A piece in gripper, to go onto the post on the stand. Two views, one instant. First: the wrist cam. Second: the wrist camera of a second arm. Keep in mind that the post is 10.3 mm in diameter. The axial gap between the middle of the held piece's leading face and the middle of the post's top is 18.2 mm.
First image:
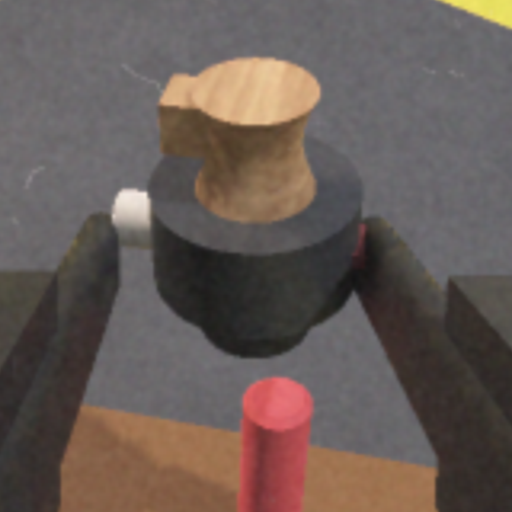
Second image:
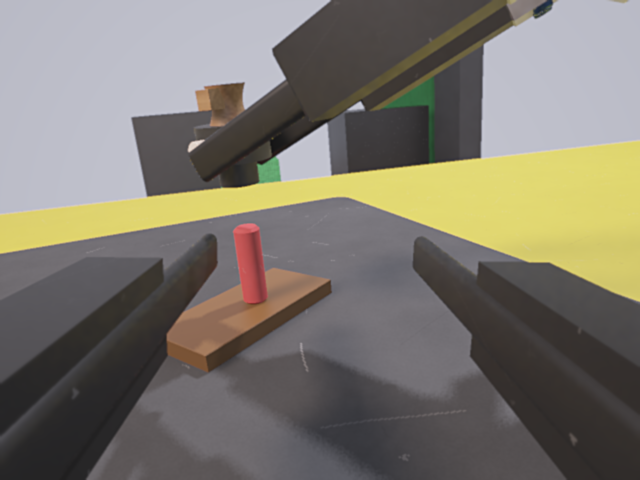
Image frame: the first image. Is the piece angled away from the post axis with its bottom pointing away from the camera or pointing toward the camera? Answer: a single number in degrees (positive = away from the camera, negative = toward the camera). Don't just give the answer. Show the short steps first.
If it were straight, the piece would be seen about 47° from end-on
It's seen about 47° from end-on
Its top leans 47 - 47 = 0°
Answer: 0

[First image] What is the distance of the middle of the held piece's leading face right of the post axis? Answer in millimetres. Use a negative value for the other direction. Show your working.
Bottom at (255, 321), post at (278, 397)
Gap along the axis ≈ 18.2 mm
Pushed straight on, it lands at (250, 412)
Its miss has a component of 26.5 px left
Scale that way ≈ 6.81 px/mm
Offset = 26.5 / 6.81 = 3.9 mm
Answer: -3.9

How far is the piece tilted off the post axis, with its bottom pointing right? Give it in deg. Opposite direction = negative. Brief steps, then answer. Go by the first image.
Bottom at (255, 321)
30 mm back along its center line: (255, 135)
If it were straight, that would be at (264, 135)
The difference has a component of 9.2 px left
At about 8.45 px/mm, that's 9.2 / 8.45 = 1.1 mm
Its top leans asin(1.1 / 30) = 2° that way, so its bottom points right
Answer: 2

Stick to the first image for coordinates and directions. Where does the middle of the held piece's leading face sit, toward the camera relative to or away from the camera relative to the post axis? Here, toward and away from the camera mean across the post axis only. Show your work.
The first image: bottom at (255, 321), post at (278, 397)
The second image: bottom at (240, 184), post at (246, 226)
Let g be the gap along the axis, d the offset away from the first image's camera, and s the offset to the right in the first image
s ≈ -3.9 mm
In the first image it looks 9.9 mm out along the axis: 0.68 g + 0.73 d + 0.01 s = 9.9
In the second image it looks 16.3 mm out along the axis: 0.97 g + 0.16 d + 0.19 s = 16.3
Solving: g = 18.1 mm, d = -3.2 mm
Answer: Toward
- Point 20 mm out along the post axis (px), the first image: (285, 296)
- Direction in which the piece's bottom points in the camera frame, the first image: [0.00, 0.79, 0.61]
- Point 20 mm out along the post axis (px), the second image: (239, 177)
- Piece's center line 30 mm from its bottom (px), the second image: (227, 102)
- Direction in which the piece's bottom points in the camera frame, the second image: [0.10, 0.94, 0.32]
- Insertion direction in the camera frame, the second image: [0.08, 0.95, 0.30]
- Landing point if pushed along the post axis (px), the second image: (246, 229)
